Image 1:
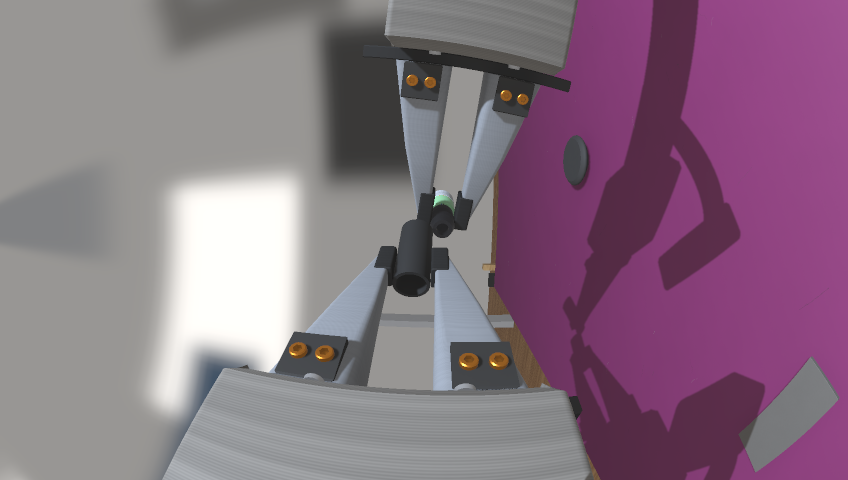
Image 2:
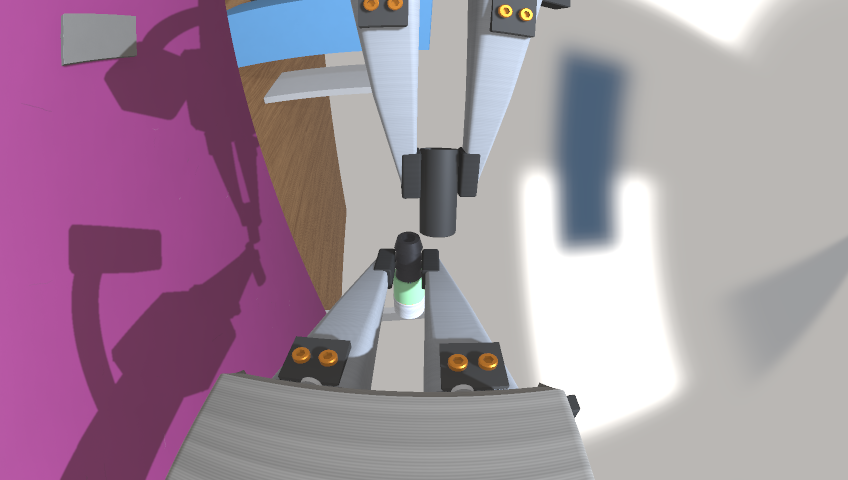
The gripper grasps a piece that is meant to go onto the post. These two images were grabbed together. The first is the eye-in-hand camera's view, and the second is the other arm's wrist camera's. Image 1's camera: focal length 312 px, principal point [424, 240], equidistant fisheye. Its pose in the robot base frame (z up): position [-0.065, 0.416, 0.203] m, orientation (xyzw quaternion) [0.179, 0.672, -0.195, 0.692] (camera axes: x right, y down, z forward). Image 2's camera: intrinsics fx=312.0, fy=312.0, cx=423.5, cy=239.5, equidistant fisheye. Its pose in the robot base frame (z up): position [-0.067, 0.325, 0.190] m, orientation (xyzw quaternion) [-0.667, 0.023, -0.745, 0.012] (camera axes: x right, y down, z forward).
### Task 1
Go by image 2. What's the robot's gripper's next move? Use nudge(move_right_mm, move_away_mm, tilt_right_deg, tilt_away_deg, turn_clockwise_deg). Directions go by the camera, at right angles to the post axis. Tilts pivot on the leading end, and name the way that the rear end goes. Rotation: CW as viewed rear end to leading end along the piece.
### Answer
nudge(-13.4, -2.4, 1, -15, 0)
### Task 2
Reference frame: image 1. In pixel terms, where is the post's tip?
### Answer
[442, 229]
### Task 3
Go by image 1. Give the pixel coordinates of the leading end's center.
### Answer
[417, 231]
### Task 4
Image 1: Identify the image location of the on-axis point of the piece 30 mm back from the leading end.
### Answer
[412, 271]
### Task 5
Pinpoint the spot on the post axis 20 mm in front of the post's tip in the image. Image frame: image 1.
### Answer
[443, 245]
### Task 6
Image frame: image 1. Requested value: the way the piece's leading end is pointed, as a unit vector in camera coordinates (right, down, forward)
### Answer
[0.06, -0.64, 0.76]
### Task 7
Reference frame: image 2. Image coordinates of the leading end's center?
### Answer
[437, 231]
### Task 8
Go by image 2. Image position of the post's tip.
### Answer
[408, 237]
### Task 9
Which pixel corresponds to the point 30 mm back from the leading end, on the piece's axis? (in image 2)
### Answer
[438, 167]
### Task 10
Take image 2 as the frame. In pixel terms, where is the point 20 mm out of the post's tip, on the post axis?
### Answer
[408, 199]
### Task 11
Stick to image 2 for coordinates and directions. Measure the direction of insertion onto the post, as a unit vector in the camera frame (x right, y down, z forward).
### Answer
[-0.02, 0.82, 0.57]
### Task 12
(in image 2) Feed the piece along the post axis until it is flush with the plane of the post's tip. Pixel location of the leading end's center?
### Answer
[437, 235]
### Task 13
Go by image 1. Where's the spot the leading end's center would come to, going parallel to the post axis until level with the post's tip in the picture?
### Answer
[417, 230]
